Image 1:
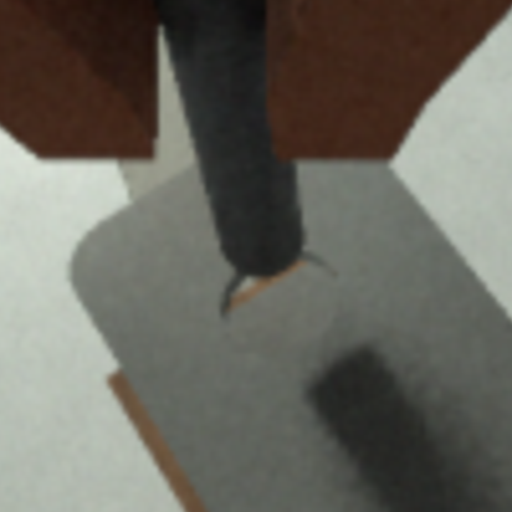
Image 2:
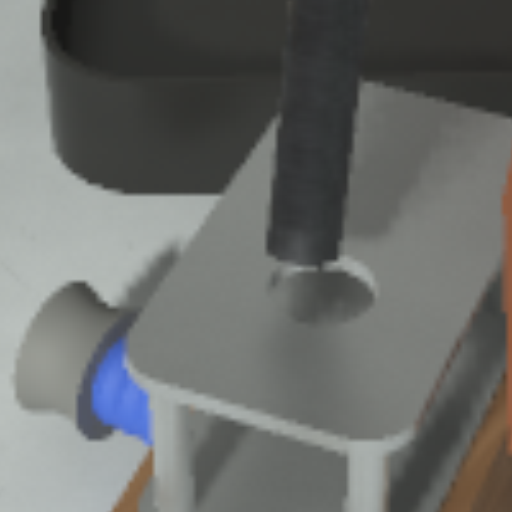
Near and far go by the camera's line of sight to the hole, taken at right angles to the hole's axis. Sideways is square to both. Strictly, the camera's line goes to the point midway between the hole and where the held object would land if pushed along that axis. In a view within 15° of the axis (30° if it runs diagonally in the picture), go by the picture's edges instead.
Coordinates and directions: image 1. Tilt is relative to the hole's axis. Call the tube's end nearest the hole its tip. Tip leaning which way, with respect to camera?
Away from the camera.
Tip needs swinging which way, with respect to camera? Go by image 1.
Toward the camera.
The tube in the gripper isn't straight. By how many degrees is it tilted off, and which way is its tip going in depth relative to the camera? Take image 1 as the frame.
19°, tip away from the camera
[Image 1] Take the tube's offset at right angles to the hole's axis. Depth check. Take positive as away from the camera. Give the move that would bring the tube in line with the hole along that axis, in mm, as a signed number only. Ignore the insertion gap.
-2.9
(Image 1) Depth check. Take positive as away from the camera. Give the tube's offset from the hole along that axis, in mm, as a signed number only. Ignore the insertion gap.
+2.9
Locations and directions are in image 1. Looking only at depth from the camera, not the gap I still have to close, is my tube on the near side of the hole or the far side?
It's on the far side.
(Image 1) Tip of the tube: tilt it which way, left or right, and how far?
4° to the right
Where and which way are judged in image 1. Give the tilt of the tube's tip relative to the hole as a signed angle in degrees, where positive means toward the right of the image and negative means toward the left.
-4°
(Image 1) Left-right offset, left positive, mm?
-1.3 mm
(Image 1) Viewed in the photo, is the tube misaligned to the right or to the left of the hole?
Right
